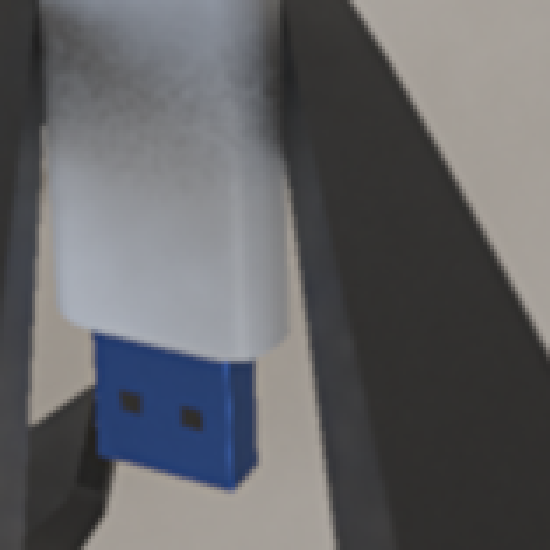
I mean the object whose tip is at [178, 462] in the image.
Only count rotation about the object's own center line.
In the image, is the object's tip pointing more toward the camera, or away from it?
Away

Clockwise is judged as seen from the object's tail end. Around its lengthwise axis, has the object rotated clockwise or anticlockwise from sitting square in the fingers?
Clockwise

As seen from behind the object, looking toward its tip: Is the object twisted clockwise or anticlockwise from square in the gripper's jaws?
Clockwise

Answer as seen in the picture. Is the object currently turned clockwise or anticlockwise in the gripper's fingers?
Clockwise

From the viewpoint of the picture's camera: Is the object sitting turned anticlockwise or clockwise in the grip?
Clockwise
